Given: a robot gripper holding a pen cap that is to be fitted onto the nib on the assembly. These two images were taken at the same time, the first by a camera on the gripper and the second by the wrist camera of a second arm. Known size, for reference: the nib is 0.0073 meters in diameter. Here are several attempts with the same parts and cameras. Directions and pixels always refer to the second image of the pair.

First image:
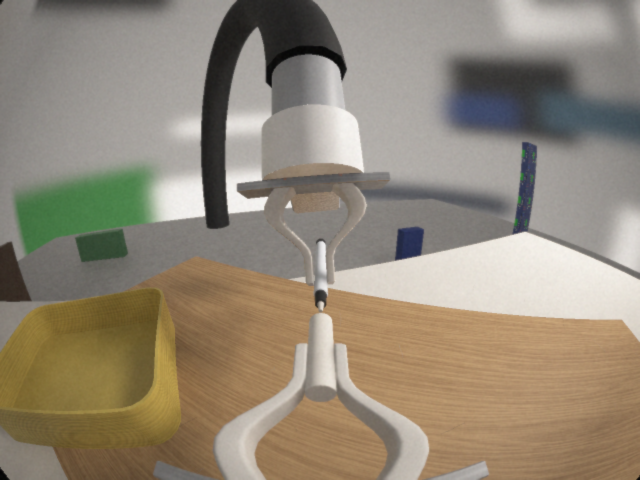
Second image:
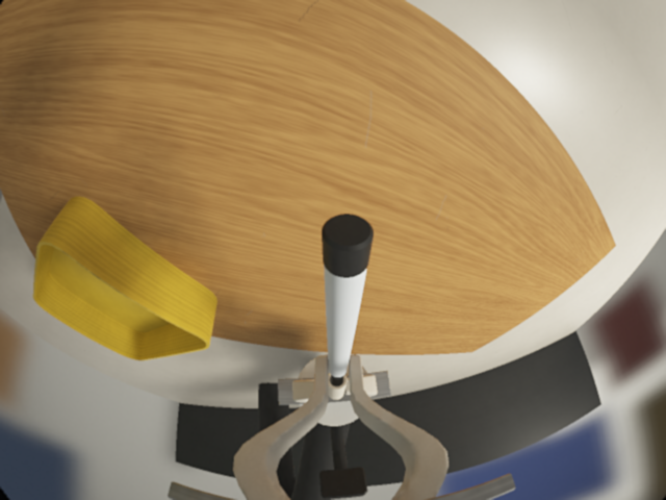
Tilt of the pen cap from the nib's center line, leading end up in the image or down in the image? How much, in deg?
0°
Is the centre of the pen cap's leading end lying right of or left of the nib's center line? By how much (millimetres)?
0.0 mm
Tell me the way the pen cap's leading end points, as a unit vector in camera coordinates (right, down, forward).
[0.01, -0.66, -0.75]

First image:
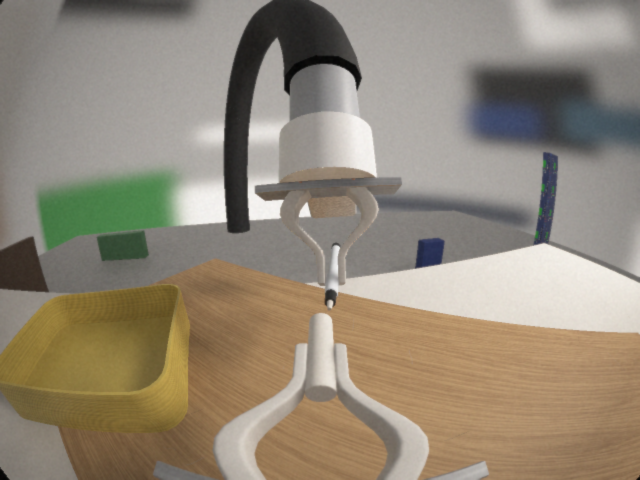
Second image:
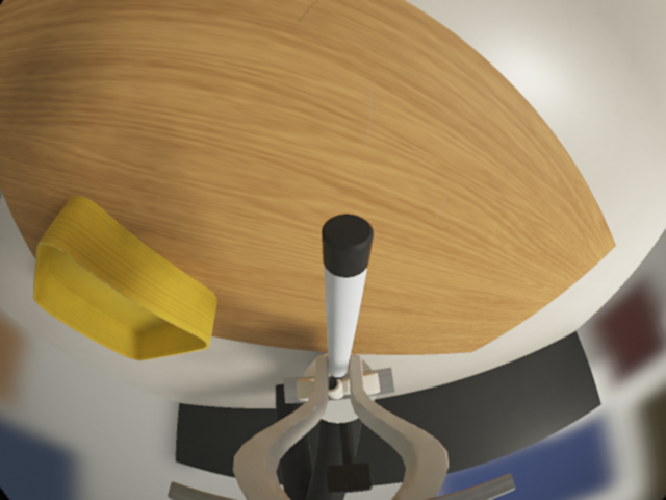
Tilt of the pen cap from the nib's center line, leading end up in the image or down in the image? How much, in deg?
Down, 3°
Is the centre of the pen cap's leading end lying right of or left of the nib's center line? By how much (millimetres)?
Left, 3.4 mm
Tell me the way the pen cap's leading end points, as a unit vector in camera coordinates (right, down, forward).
[-0.07, -0.63, -0.78]

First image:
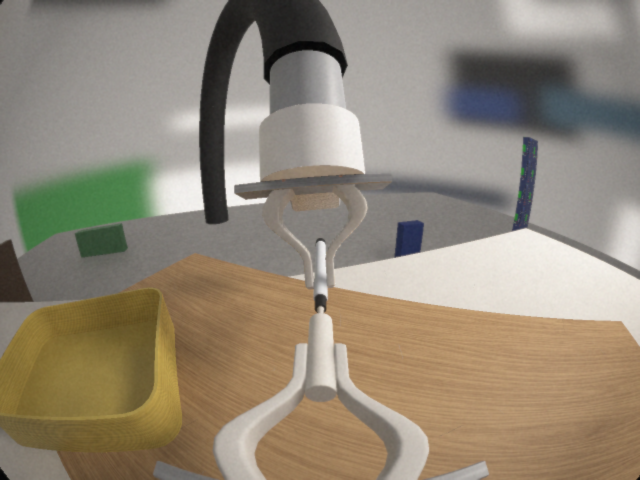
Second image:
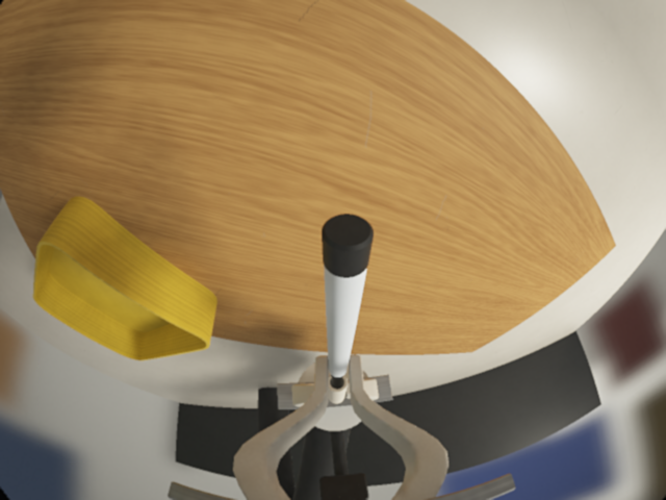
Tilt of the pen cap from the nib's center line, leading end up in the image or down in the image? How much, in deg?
Up, 2°
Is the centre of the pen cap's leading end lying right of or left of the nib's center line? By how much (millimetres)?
Right, 0.2 mm
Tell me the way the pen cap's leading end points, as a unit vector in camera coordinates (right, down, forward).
[0.01, -0.69, -0.73]
